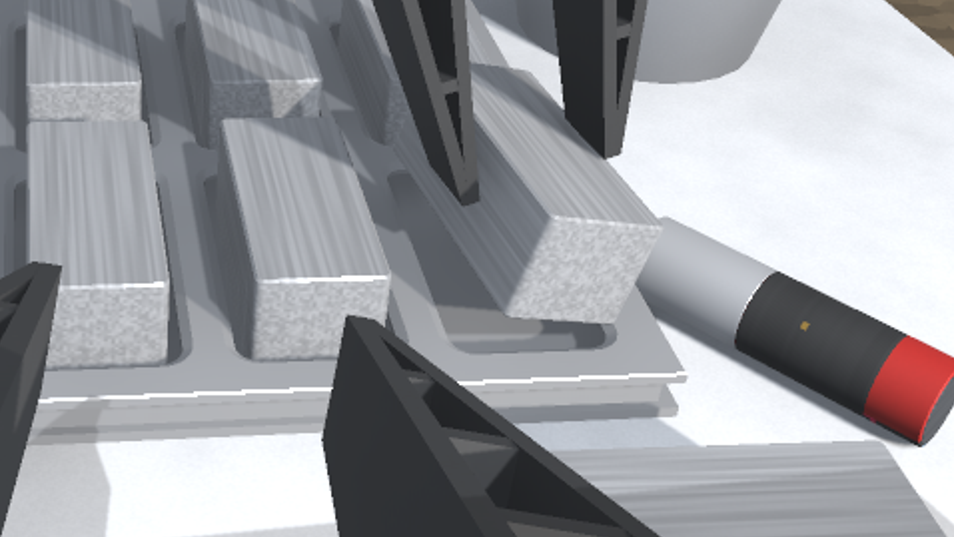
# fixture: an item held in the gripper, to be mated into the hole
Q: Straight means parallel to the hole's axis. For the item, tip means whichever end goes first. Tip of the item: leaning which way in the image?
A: Left
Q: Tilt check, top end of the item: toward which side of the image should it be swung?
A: Left
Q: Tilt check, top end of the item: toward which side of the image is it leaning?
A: Right
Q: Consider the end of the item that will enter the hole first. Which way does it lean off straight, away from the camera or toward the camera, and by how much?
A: Toward the camera, 6°
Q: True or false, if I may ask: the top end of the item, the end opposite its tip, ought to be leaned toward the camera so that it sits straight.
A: True
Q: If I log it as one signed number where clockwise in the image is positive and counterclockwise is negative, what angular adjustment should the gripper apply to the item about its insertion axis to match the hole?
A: 10°
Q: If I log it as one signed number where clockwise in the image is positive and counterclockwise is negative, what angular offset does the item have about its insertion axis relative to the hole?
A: -10°
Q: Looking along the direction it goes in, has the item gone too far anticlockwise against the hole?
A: Yes
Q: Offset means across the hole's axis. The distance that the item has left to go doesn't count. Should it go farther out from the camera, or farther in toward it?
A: Farther out from the camera, 2.1 mm.
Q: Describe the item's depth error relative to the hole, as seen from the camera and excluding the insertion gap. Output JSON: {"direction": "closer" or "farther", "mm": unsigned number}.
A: {"direction": "closer", "mm": 2.1}
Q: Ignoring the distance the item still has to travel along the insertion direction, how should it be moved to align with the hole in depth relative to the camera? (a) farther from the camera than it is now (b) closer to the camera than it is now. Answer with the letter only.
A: a
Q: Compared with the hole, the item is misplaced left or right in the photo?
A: Right
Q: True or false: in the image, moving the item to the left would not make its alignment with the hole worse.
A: True
